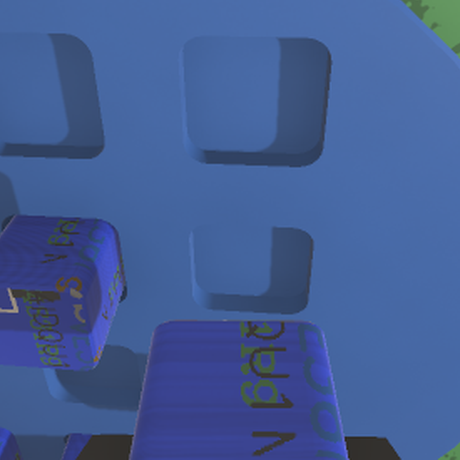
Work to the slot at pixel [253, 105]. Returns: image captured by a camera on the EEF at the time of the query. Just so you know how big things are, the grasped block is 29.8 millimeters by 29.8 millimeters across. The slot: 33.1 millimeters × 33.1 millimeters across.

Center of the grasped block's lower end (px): (238, 371)
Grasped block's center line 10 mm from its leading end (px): (238, 439)
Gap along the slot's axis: 34.3 mm
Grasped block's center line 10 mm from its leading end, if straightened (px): (235, 438)
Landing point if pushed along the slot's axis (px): (244, 228)
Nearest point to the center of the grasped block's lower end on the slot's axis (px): (249, 219)
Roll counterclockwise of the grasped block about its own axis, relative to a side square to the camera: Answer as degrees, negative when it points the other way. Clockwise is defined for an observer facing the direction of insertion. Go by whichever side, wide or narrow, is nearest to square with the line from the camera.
0
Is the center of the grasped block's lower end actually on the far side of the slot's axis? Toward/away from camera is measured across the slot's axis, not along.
Yes
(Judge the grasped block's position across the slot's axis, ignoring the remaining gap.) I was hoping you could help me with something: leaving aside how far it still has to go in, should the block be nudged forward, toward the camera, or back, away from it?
forward
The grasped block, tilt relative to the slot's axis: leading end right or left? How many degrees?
Left, 3°
